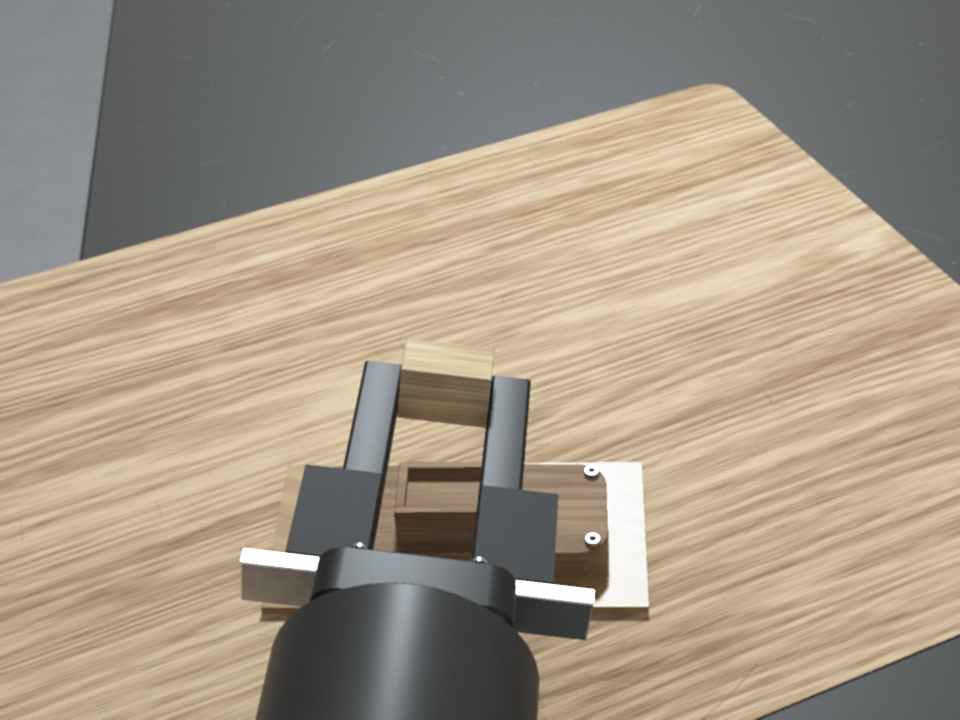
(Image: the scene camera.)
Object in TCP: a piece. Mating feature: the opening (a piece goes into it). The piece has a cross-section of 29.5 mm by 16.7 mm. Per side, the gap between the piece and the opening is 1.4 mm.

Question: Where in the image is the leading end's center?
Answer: (443, 407)

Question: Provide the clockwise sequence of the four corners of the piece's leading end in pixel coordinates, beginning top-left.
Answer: (403, 385), (489, 396), (485, 428), (397, 418)

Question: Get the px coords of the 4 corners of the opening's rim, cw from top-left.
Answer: (407, 467), (498, 466), (496, 505), (403, 506)

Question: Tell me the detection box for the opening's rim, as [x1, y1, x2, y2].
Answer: [403, 466, 498, 506]

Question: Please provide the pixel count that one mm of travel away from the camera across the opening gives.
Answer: 2.0

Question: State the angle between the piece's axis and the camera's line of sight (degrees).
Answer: 48

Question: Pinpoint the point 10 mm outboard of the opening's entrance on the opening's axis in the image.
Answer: (449, 465)

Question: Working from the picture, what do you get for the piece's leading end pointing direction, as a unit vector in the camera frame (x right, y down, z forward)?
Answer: [-0.09, 0.76, 0.64]

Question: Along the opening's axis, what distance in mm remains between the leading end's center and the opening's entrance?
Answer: 37.3 mm

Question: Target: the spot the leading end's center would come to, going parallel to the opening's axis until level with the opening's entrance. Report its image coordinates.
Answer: (450, 486)

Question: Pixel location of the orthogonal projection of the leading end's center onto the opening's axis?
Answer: (444, 406)

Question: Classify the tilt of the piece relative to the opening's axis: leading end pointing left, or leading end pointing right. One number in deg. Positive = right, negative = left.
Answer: -8

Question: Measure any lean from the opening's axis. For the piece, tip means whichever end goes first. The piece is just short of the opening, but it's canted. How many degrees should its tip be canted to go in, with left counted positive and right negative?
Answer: -8°

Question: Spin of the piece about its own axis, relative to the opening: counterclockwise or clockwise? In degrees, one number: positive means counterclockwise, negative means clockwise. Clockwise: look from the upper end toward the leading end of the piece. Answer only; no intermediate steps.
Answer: -2

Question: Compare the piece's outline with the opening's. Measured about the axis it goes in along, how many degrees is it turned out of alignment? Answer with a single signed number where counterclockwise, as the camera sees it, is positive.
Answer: -2 degrees

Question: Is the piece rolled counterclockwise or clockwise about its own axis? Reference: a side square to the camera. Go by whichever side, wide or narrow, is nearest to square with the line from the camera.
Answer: clockwise

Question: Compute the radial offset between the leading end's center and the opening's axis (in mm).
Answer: 0.3
